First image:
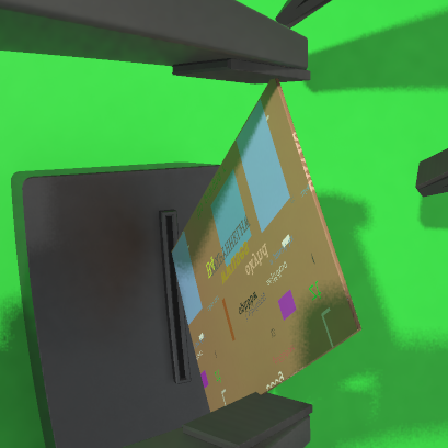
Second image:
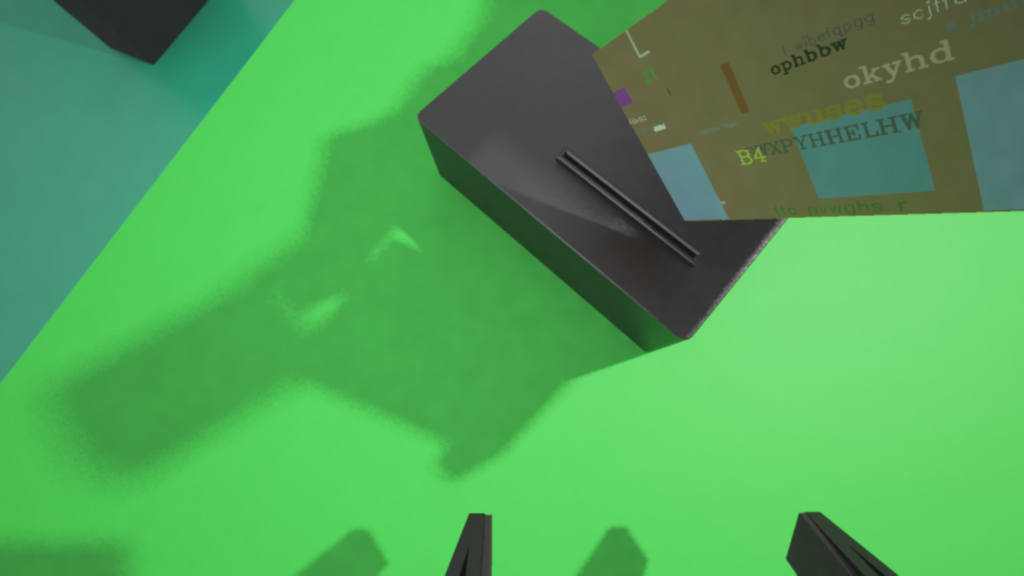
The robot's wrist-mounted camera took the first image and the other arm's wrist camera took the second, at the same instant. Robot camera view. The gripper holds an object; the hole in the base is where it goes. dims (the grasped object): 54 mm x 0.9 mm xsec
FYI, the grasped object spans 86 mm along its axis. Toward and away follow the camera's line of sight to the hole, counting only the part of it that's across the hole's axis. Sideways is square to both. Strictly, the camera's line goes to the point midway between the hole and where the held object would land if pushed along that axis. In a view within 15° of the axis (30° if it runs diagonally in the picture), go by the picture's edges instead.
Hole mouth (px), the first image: [176, 300]
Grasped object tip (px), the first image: [192, 335]
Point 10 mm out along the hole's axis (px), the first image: [187, 307]
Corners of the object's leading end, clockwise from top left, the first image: [172, 255], [175, 255], [215, 419], [212, 419]
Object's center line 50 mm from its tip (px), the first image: [248, 268]
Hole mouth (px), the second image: [628, 202]
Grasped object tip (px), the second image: [643, 144]
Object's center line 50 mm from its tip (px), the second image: [849, 84]
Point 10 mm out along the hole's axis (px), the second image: [636, 187]
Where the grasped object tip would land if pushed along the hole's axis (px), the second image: [623, 185]
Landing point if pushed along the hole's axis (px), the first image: [166, 316]

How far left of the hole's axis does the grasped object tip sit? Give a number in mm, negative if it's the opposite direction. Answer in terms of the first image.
3.7

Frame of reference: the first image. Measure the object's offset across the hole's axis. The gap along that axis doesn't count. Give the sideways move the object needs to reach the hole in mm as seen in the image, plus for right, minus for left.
+3.7 mm

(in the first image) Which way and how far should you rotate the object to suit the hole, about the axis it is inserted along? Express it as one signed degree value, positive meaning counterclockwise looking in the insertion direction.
+3°

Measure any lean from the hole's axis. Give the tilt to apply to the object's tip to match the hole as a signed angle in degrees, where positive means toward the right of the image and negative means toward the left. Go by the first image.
-2°

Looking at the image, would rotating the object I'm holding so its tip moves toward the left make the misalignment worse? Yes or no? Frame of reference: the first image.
No

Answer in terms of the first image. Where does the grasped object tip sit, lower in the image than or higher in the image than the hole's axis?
Lower

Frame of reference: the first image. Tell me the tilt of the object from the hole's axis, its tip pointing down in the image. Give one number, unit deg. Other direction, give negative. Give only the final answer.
33

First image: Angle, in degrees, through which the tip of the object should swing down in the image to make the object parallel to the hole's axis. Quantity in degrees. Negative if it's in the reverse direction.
-33
